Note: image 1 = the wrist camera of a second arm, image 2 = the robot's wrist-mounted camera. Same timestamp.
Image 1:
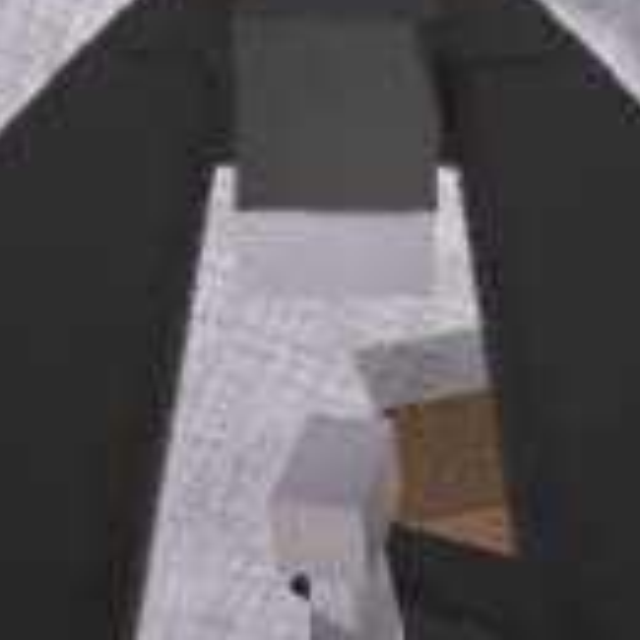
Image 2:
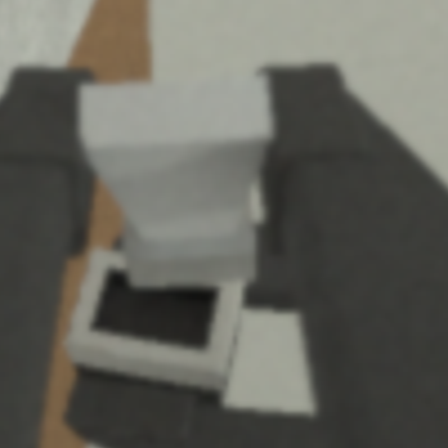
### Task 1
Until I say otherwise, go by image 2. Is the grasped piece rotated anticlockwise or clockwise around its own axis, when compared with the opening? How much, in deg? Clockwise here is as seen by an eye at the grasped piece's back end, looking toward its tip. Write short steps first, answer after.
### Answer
Across its tip, its midline runs from (134, 256) to (249, 249)
Matched to the opening, that would run from (136, 244) to (248, 262)
So it's rolled about 14° anticlockwise
So: 14° anticlockwise

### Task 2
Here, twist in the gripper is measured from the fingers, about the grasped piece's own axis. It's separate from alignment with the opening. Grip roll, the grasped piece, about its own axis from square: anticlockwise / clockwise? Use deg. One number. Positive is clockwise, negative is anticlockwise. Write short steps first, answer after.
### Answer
Across its tip, its midline runs from (134, 256) to (249, 249)
Square in the fingers, that would run from (134, 254) to (249, 251)
So it's rolled about 2° anticlockwise
So: -2

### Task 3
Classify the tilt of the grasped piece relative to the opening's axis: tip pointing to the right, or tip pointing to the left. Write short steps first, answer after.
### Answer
Tip at (192, 253)
30 mm back along its center line: (178, 146)
If it were straight, that would be at (188, 124)
The difference has a component of 11.3 px to the left
At about 11.33 px/mm, that's 11.3 / 11.33 = 1.0 mm
Its back end leans asin(1.0 / 30) = 2° that way, so its tip points to the right
So: Right

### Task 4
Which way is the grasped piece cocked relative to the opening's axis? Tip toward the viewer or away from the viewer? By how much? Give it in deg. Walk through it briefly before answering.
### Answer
Tip at (192, 253)
30 mm back along its center line: (178, 146)
If it were straight, that would be at (188, 124)
The difference has a component of 20.6 px toward the viewer
At about 9.42 px/mm, that's 20.6 / 9.42 = 2.2 mm
Its back end leans asin(2.2 / 30) = 4° that way, so its tip points away from the viewer
So: 4° away

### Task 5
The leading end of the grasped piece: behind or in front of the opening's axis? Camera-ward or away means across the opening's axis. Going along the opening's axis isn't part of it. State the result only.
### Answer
In front
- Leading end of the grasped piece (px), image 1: (333, 458)
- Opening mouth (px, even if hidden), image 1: (335, 239)
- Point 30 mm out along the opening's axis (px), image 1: (333, 491)
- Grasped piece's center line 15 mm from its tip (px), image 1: (345, 565)
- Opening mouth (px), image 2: (155, 309)
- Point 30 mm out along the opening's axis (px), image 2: (145, 214)
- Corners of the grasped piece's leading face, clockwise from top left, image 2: (133, 226), (246, 219), (251, 279), (135, 286)
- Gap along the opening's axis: 21.3 mm
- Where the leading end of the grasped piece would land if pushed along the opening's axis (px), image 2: (193, 315)
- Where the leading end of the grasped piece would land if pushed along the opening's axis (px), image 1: (334, 267)

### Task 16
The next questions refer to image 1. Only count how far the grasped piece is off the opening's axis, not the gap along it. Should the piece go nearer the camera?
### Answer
No

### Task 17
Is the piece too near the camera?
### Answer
Yes
